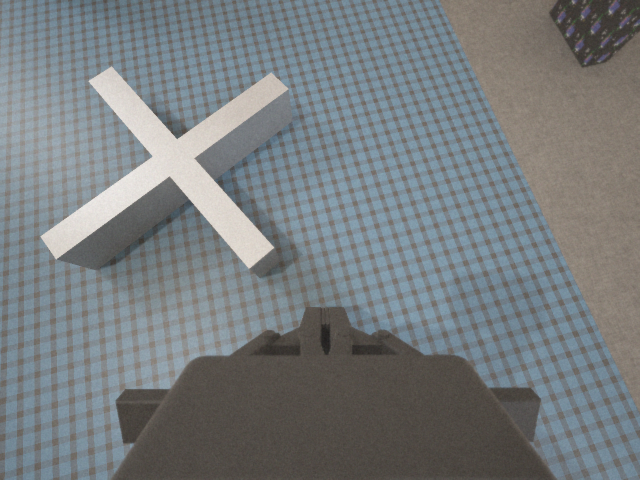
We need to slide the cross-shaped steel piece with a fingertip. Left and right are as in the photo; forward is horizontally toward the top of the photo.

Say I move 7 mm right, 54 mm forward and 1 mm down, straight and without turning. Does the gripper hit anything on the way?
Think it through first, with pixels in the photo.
Path of the gripper's tip: (324, 322) to (338, 216)
Height above the table: 18 mm to 17 mm
Nothing is in the way.
Answer: No.

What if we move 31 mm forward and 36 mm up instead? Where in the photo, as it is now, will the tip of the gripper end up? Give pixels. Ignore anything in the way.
(325, 238)

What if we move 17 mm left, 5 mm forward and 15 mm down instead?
(292, 312)
